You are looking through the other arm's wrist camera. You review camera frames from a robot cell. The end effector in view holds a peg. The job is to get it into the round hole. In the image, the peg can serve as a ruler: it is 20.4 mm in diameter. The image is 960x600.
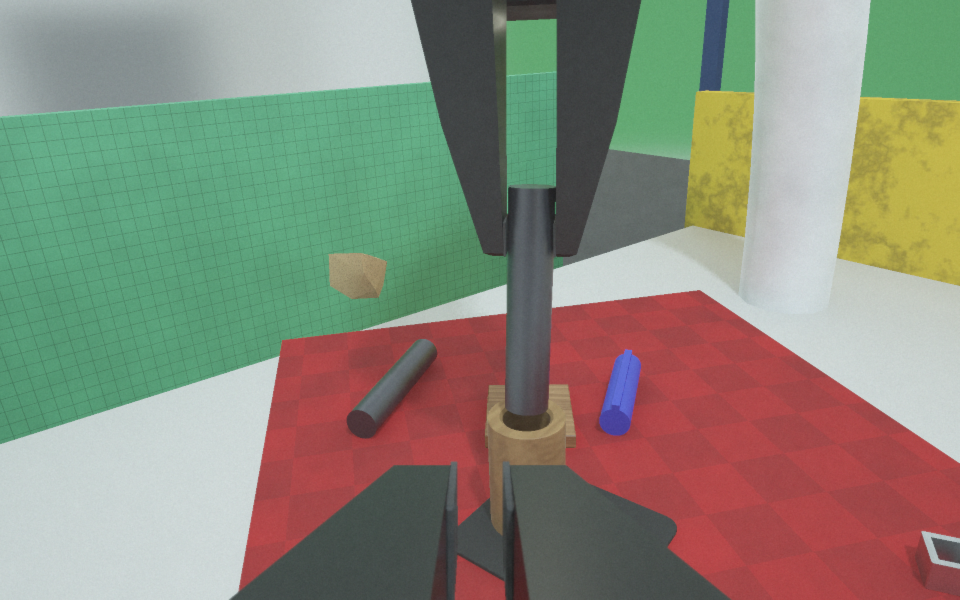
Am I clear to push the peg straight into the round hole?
Not yet. Tilt the peg's tail end 7 degrees toward the viewer, pivoting on its tip. Move the peg 0.0011 m toward the viewer. Then push it straight in.
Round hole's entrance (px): [526, 416]
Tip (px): [526, 406]
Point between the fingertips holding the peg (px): [530, 252]
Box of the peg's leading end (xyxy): [504, 397, 548, 415]
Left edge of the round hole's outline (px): [502, 415]
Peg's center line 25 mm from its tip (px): [527, 355]
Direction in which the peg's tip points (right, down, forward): [0.00, 0.96, 0.26]
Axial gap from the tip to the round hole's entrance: 0.0047 m
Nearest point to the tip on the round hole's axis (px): [526, 407]
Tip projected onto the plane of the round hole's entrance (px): [526, 414]
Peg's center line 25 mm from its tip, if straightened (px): [526, 358]
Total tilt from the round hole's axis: 7 degrees
